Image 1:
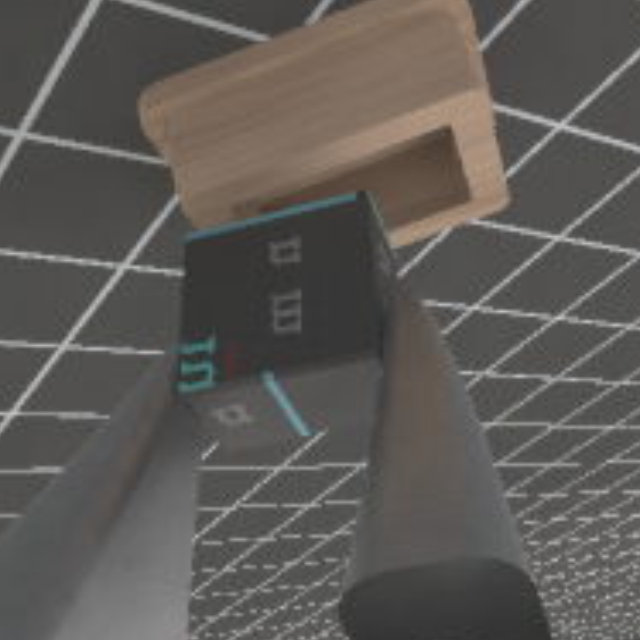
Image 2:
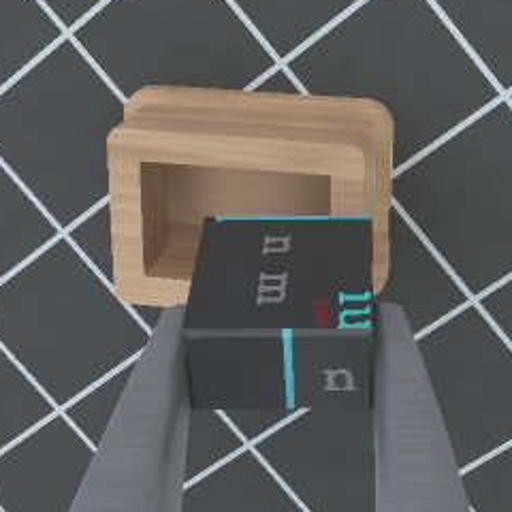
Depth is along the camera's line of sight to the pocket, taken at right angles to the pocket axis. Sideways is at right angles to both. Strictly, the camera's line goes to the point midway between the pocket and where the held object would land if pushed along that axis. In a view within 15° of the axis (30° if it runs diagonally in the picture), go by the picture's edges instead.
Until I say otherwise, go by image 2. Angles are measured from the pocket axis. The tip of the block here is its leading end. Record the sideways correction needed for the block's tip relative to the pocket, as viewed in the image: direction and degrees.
Right, 14.0°
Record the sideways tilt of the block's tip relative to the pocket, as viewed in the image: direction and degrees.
Left, 14.0°
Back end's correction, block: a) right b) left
b
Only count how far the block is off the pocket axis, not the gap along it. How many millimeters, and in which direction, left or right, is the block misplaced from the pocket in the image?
8 mm, right
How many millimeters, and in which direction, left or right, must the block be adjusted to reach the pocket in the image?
8 mm, left
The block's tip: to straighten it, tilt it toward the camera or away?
Away, by 7.2°.
